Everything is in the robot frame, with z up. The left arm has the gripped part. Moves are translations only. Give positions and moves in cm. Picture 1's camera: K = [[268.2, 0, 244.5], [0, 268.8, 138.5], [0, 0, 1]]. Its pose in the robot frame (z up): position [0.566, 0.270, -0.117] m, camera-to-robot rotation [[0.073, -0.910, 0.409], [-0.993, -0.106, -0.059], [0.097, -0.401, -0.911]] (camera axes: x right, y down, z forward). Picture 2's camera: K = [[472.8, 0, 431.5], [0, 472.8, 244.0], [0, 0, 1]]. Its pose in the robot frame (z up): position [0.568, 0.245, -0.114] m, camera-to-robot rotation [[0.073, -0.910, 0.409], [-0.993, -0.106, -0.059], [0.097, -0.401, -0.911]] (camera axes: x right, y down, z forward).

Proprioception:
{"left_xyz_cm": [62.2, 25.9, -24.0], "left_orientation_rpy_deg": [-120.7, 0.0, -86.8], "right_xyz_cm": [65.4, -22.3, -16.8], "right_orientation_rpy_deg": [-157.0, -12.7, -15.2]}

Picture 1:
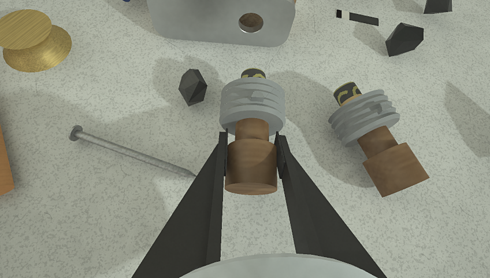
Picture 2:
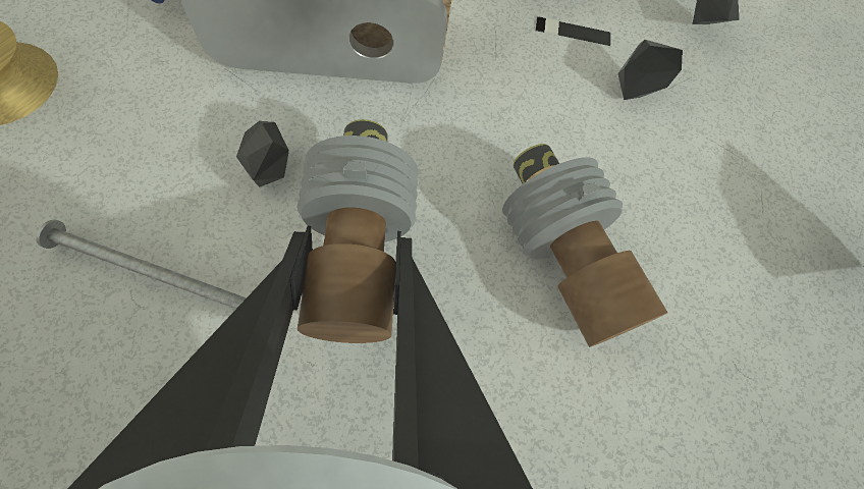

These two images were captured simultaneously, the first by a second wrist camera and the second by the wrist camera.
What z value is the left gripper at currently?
-24.0
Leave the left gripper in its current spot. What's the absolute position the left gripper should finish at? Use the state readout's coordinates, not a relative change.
[62.2, 25.9, -24.0]
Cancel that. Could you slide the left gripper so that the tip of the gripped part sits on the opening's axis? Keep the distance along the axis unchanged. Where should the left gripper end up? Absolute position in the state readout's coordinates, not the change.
[62.2, 26.0, -24.3]
